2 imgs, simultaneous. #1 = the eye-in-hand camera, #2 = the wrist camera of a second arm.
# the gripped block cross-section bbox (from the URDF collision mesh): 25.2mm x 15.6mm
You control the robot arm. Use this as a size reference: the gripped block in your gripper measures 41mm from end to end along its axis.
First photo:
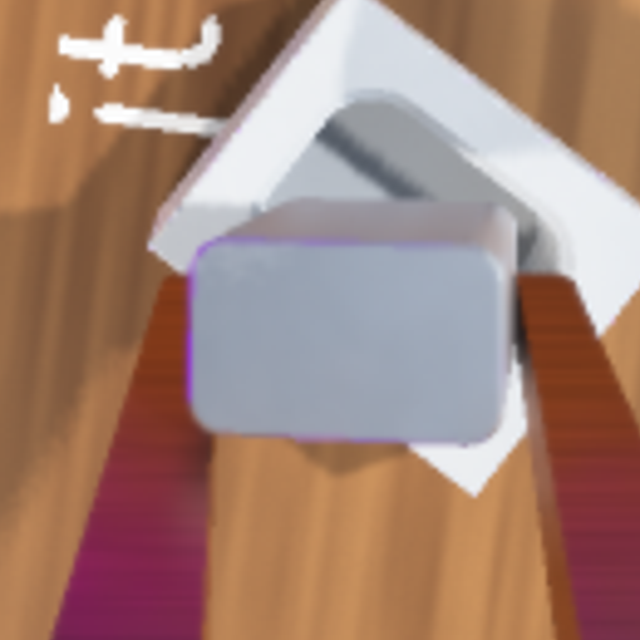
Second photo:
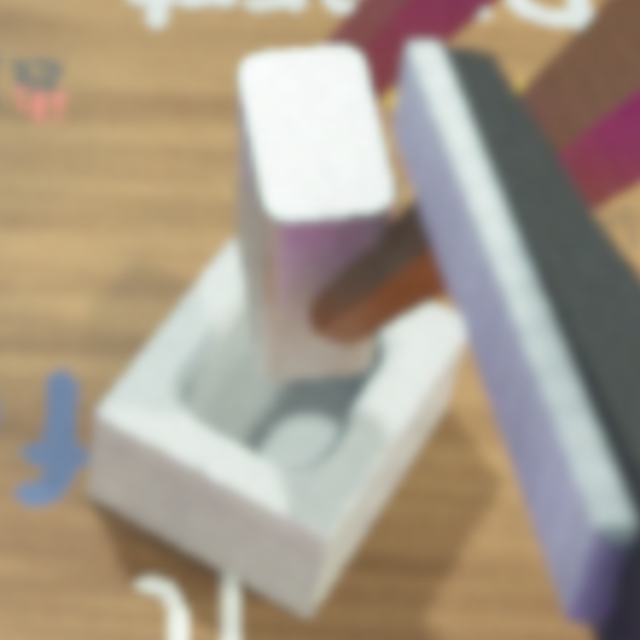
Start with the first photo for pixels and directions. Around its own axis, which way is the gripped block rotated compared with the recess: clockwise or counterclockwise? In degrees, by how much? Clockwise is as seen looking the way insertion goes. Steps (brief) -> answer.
Across its tip, its midline runs from (275, 273) to (513, 280)
Matched to the recess, that would run from (300, 201) to (488, 354)
So it's rolled about 38° counterclockwise
Answer: Counterclockwise, 38°
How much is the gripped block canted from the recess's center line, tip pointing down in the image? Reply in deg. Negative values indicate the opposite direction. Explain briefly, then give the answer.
Tip at (393, 277)
30 mm back along its center line: (359, 320)
If it were straight, that would be at (416, 364)
The difference has a component of 41.7 px up in the image
At about 11.71 px/mm, that's 41.7 / 11.71 = 3.6 mm
Its back end leans asin(3.6 / 30) = 7° that way, so its tip points down in the image
Answer: +7
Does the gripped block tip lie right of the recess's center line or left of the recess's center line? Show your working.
Tip at (393, 277), recess at (412, 243)
Gap along the axis ≈ 19.2 mm
Pushed straight in, it lands at (382, 235)
Its miss has a component of 30.0 px left
Scale that way ≈ 8.87 px/mm
Offset = 30.0 / 8.87 = 3.4 mm
Answer: Left
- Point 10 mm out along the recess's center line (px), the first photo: (419, 264)
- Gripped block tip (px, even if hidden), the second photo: (302, 299)
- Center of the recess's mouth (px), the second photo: (287, 365)
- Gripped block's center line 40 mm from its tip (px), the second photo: (314, 134)
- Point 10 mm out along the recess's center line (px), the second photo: (295, 322)
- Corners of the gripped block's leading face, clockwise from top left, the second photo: (236, 231), (339, 220), (371, 370), (262, 381)
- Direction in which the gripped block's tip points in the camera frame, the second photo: [0.14, 0.58, 0.80]
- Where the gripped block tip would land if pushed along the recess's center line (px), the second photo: (284, 384)
